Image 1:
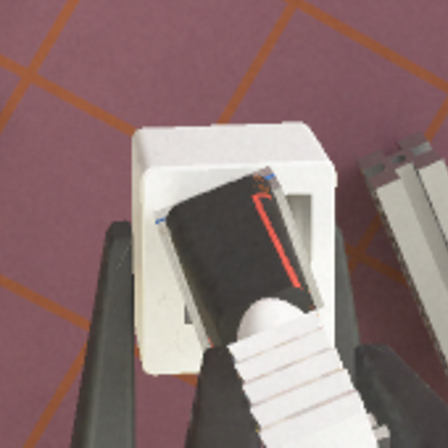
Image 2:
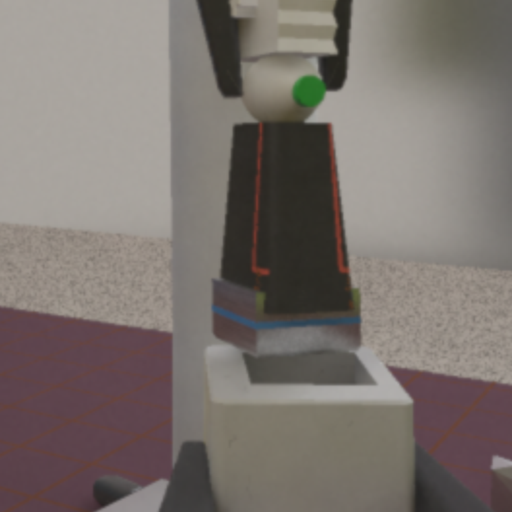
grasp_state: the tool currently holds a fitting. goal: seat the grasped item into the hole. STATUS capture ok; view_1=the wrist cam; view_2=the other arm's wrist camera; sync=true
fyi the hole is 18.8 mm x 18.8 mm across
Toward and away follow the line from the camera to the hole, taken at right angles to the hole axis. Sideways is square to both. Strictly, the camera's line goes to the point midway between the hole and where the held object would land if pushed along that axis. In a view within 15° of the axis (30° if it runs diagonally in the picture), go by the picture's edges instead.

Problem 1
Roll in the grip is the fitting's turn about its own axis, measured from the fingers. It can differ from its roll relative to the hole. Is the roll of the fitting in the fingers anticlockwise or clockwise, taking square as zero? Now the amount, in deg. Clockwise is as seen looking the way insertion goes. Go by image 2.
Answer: Anticlockwise, 19.6°
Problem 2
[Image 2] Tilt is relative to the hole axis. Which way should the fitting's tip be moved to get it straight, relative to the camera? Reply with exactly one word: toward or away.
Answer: away
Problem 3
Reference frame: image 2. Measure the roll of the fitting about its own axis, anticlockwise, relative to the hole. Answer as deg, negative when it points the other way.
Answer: 19.6
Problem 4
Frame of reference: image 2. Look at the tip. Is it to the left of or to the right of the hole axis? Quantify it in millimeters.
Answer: Left, 3.4 mm
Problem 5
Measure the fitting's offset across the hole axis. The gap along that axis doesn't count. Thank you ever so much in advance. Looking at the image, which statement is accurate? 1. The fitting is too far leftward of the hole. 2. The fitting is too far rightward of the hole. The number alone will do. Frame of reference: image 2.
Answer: 1
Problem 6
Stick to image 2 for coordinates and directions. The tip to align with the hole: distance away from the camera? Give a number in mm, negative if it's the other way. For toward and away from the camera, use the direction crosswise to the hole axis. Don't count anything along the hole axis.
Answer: -3.3
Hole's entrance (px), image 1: [248, 258]
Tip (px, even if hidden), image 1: [231, 243]
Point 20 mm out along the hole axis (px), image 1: [275, 328]
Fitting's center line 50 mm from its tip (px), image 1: [311, 431]
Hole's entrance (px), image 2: [305, 367]
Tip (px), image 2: [284, 344]
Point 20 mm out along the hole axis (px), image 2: [304, 237]
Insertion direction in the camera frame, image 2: [0.00, 1.00, -0.09]
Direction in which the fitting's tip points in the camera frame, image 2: [0.00, 0.99, -0.13]
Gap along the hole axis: 2.7 mm
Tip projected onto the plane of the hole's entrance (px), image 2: [284, 361]
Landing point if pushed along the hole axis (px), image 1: [228, 235]
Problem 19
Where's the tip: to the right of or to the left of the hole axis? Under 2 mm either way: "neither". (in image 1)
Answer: neither
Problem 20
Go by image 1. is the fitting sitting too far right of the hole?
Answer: no
